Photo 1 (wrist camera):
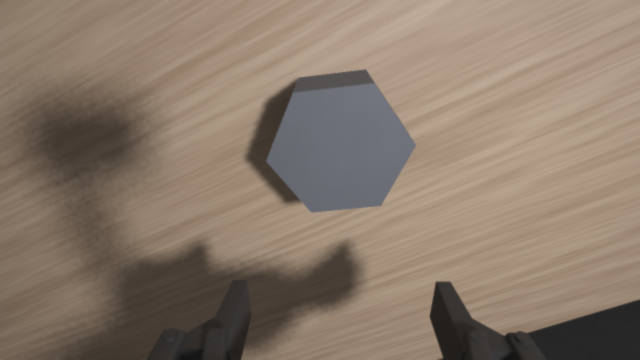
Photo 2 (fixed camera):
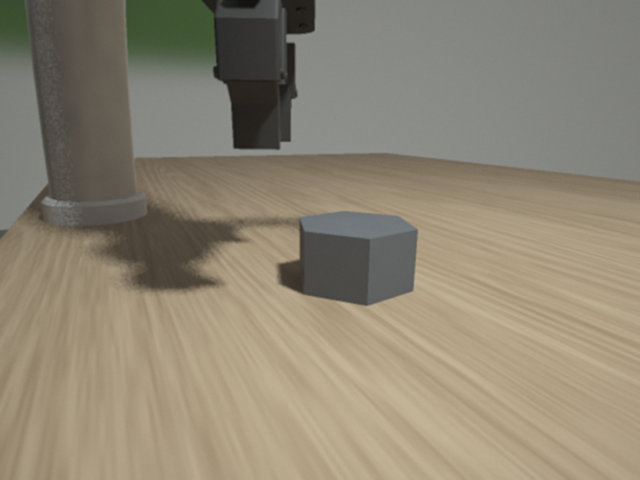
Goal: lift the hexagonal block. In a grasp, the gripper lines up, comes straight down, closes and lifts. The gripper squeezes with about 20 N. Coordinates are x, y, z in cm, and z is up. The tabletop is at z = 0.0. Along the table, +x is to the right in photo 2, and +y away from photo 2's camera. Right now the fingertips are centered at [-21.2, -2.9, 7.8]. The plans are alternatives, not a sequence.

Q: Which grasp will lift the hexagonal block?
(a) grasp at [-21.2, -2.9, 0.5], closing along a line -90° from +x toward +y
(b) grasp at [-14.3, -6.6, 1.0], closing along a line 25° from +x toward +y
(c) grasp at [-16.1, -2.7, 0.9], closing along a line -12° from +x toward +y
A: (c)
